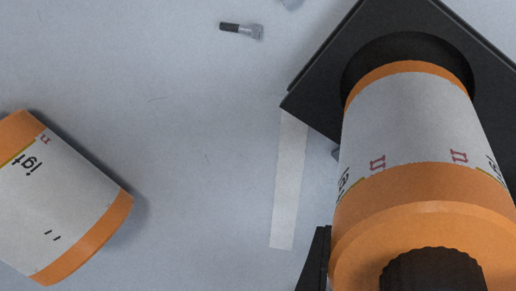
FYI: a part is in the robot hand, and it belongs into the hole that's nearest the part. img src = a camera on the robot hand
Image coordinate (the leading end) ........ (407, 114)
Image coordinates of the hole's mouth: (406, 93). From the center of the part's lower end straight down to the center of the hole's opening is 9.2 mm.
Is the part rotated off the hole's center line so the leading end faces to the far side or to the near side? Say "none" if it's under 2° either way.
none
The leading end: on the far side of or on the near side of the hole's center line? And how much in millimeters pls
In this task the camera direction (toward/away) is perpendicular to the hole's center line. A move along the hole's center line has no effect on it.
6.4 mm to the far side
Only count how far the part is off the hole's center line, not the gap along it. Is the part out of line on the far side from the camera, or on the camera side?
On the far side from the camera, 6.4 mm.
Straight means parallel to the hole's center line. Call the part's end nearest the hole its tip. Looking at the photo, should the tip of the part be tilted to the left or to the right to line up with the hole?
To the right.
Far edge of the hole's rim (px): (410, 146)
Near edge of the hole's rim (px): (402, 31)
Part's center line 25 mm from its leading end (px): (411, 147)
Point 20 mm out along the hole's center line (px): (408, 116)
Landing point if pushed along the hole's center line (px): (406, 104)
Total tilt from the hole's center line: 2°
